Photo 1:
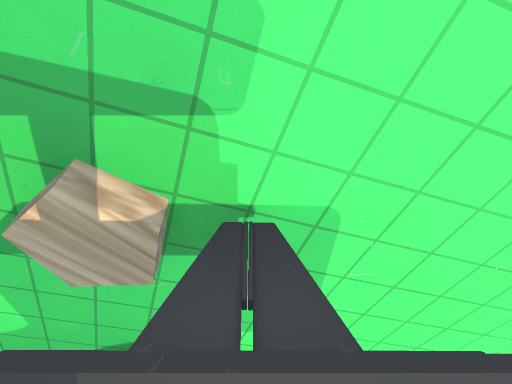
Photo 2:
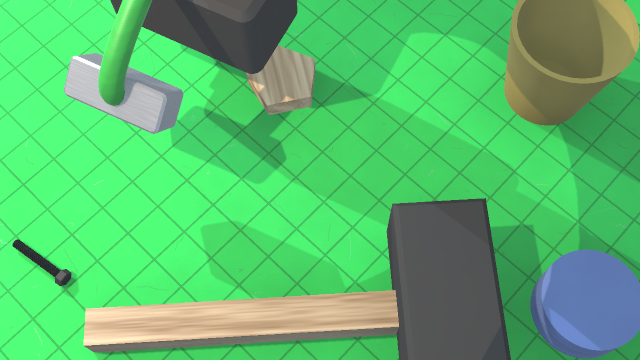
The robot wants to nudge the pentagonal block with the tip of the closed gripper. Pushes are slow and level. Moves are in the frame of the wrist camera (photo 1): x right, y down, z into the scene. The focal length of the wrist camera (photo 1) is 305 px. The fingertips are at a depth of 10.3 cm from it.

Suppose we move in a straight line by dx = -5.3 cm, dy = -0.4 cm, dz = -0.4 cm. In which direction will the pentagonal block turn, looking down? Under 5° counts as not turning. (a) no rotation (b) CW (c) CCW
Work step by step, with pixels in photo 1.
The push goes from [248, 226] to [84, 216].
In photo 1, it goes mostly left.
The center of mass is at [98, 233].
The push's line passes above the center of mass.
Pushing left, above the center of mass, turns it counterclockwise.
Answer: c

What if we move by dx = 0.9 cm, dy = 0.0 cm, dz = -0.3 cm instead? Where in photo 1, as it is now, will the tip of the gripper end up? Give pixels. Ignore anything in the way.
[276, 228]

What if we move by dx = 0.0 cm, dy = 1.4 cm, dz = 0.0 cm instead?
[248, 267]
